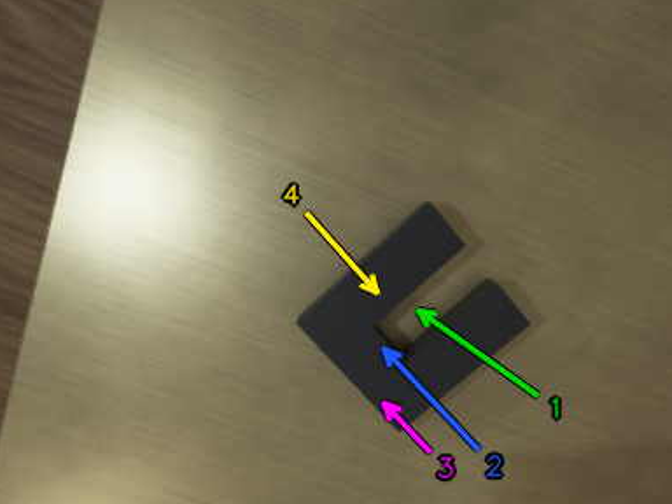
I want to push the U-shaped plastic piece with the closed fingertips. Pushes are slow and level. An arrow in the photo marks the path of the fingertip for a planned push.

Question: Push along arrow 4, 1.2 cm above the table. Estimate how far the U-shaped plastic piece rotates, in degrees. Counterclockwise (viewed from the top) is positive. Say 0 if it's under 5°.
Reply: 0
